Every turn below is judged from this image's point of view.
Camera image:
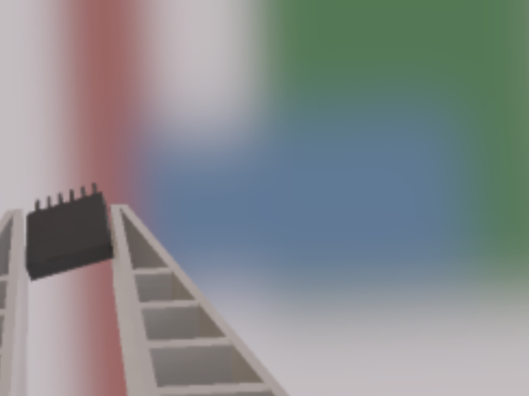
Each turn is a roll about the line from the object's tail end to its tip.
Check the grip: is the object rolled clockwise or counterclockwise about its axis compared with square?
Counterclockwise
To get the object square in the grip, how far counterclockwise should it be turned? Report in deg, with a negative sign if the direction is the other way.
-15
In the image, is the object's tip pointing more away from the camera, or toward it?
Away
